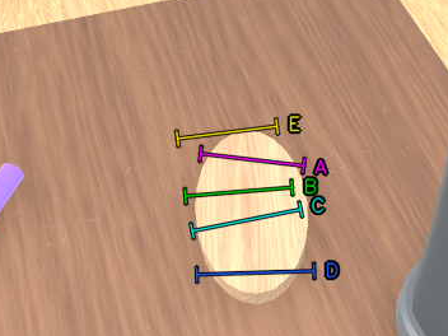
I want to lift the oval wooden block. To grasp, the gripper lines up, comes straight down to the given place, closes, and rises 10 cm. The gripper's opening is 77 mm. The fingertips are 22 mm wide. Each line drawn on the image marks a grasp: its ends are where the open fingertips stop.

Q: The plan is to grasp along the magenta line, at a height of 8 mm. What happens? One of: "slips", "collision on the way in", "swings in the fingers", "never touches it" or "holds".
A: holds
